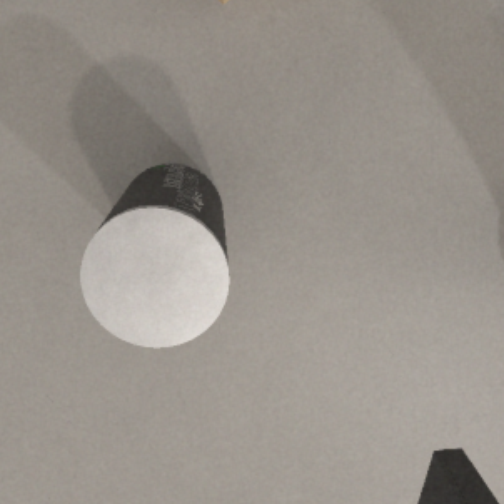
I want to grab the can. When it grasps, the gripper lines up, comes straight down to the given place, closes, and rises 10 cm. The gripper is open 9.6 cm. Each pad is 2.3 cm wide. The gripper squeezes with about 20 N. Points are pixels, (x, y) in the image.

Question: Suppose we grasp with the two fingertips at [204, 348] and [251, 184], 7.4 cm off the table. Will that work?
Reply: No
